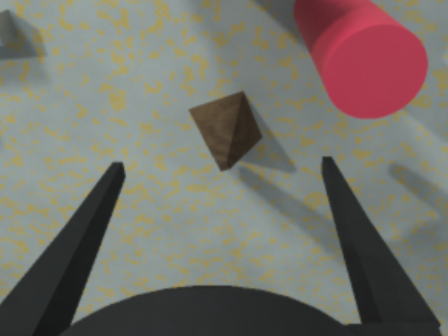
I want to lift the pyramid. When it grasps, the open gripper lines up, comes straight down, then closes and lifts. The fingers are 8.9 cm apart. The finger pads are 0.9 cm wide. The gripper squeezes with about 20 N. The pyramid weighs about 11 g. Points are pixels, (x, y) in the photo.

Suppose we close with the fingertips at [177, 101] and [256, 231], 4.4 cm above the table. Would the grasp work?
No.
